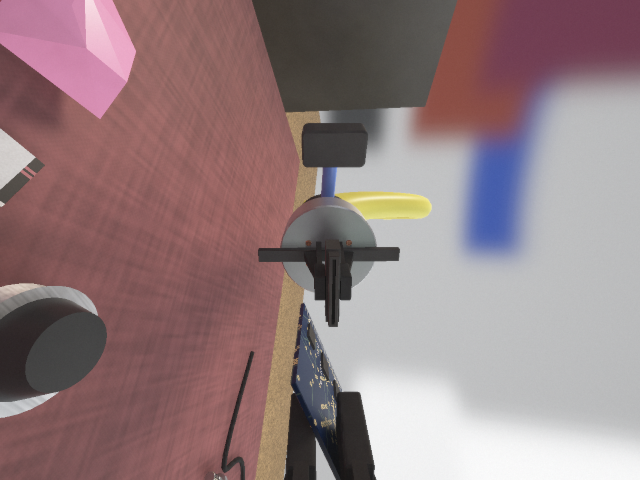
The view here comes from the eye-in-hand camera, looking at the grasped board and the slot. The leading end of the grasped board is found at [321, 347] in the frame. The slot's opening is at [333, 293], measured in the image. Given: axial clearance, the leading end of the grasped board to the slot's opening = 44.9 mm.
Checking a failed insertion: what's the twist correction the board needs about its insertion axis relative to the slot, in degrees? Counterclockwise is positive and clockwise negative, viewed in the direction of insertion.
-22°

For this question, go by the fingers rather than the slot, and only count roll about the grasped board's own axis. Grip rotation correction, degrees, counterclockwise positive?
-21°

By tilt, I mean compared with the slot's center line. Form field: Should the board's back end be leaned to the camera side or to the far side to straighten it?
The back end should be leaned 9° to the far side.

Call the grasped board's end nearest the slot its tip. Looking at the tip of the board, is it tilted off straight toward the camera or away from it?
Away

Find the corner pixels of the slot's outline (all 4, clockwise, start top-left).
[332, 259], [336, 259], [334, 324], [331, 324]

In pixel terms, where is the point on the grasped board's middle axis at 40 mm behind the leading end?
[324, 426]

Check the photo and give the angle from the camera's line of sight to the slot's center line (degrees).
33°

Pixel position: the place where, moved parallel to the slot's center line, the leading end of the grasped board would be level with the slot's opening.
[319, 293]

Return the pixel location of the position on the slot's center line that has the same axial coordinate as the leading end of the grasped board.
[340, 347]

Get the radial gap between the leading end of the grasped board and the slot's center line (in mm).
8 mm
